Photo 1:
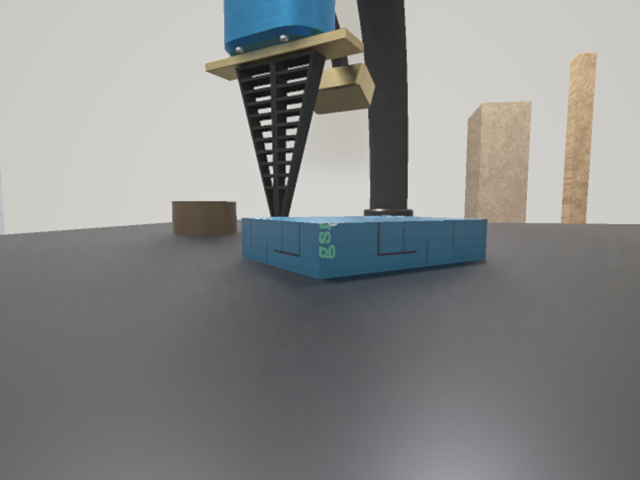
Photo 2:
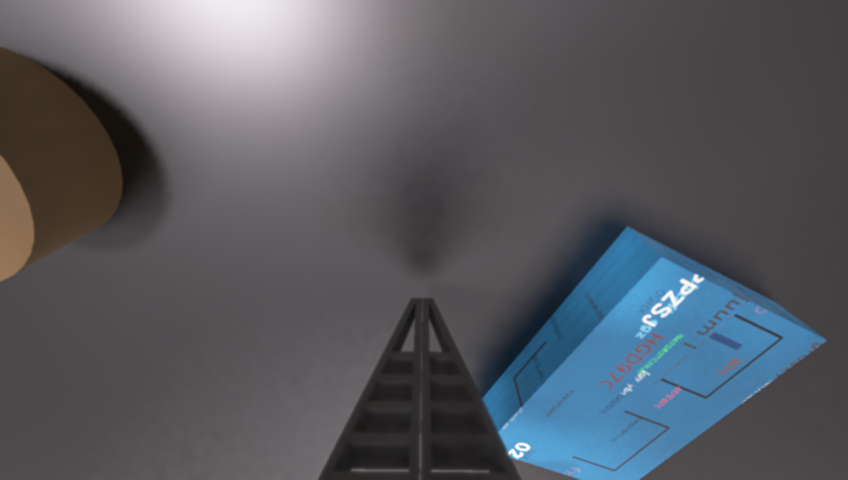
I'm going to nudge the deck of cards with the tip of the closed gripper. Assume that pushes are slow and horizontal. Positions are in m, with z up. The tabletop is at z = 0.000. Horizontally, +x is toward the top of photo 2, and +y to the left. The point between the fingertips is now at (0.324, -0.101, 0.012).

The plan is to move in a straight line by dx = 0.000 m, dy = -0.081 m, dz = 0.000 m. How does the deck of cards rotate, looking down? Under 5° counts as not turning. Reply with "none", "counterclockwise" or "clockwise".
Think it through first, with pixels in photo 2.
The push goes from (422, 305) to (669, 306).
In photo 2, it goes mostly right.
The center of mass is at (624, 377). Projected to the push's height, it's at (627, 383).
The push's line passes above the center of mass.
Pushing right, above the center of mass, turns it clockwise.
Answer: clockwise

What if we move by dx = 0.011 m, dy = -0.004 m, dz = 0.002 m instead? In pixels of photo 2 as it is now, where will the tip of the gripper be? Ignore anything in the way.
(434, 282)

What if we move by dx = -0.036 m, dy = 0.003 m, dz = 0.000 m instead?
(415, 381)

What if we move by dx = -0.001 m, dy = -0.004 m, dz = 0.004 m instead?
(434, 316)
